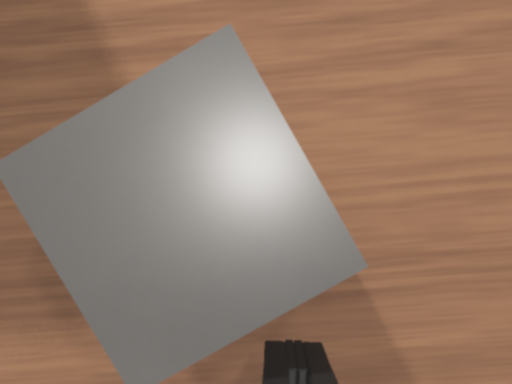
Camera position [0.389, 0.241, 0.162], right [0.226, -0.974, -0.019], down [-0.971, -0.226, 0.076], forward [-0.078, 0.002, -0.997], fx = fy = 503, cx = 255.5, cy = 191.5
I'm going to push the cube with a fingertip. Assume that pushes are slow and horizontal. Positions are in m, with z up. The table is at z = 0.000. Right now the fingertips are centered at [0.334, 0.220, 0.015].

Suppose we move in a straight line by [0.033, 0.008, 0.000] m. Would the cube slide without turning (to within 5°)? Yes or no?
No
